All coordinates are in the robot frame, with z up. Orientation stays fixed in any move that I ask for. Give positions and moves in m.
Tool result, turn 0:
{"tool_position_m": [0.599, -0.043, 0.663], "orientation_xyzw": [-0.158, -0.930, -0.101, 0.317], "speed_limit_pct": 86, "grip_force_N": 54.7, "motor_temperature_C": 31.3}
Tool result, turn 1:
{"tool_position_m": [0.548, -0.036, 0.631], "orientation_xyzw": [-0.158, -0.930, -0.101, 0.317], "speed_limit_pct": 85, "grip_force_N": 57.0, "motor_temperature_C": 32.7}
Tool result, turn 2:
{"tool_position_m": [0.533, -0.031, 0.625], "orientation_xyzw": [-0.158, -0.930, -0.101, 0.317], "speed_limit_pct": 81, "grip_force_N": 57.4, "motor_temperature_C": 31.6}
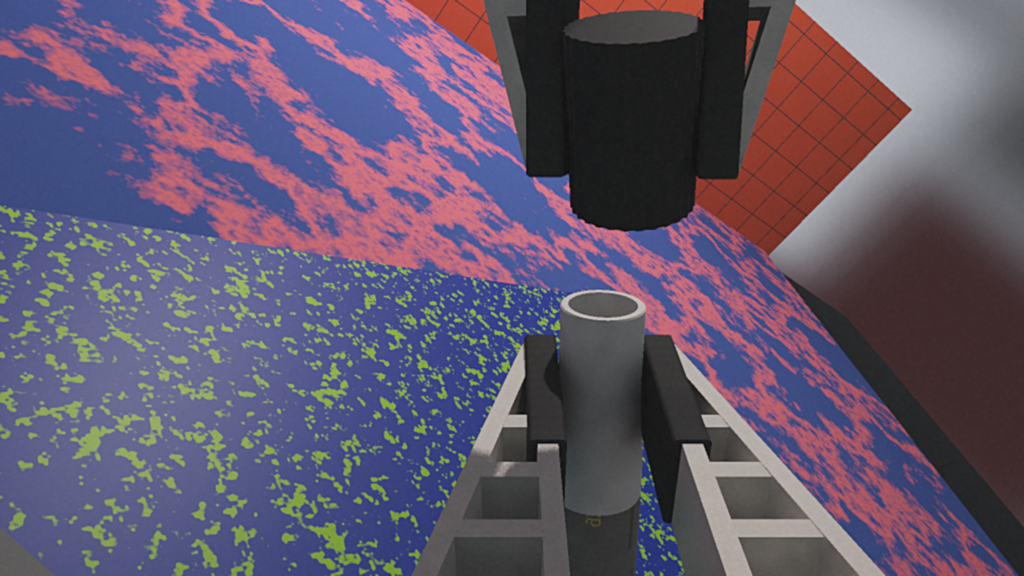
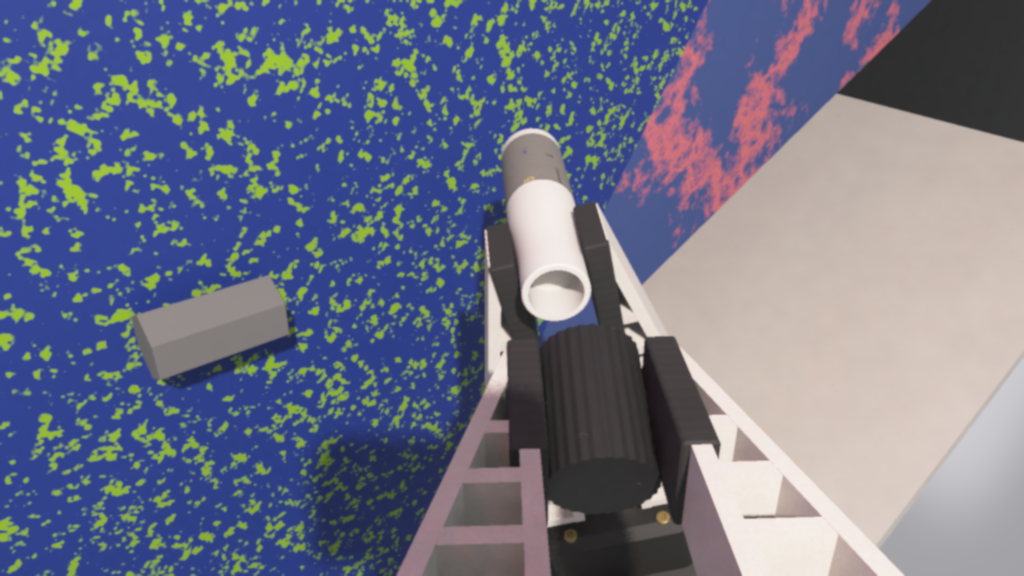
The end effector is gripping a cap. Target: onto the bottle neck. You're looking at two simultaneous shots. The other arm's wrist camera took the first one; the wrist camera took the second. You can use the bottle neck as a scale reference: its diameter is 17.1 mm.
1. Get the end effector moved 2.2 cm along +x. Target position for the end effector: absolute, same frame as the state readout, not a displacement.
[0.555, -0.031, 0.625]
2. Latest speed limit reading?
81%
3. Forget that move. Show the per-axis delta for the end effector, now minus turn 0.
[-0.066, 0.012, -0.038]
